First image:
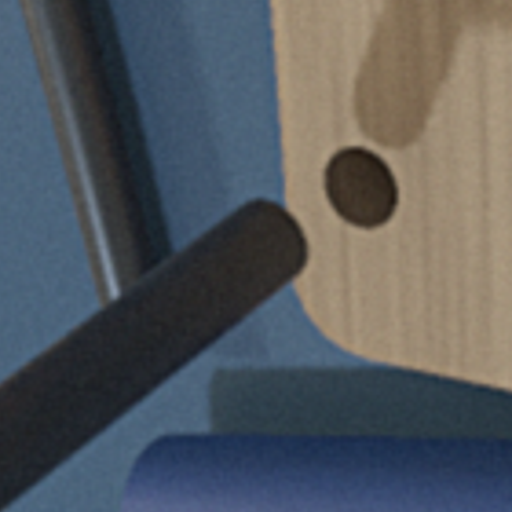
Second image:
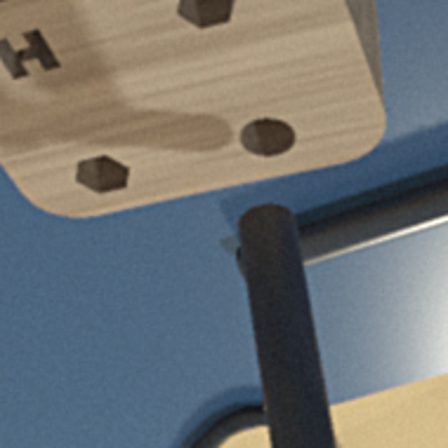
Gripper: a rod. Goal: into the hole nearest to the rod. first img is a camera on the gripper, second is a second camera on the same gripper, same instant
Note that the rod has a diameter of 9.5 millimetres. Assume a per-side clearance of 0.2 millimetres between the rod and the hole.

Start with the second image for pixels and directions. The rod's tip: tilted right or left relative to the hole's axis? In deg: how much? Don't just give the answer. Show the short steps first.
Tip at (266, 222)
30 mm back along its center line: (291, 375)
If it were straight, that would be at (264, 376)
The difference has a component of 27.4 px right
At about 6.72 px/mm, that's 27.4 / 6.72 = 4.1 mm
Its back end leans asin(4.1 / 30) = 8° that way, so its tip points left
Answer: left, 8 deg
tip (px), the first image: (270, 239)
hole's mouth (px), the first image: (360, 187)
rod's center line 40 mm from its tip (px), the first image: (29, 424)
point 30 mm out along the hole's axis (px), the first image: (216, 273)
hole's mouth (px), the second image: (267, 137)
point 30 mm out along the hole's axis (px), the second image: (265, 273)
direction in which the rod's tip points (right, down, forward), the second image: [-0.14, -0.83, 0.55]
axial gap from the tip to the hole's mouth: 19.3 mm
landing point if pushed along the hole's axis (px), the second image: (267, 137)
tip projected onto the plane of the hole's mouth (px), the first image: (359, 187)
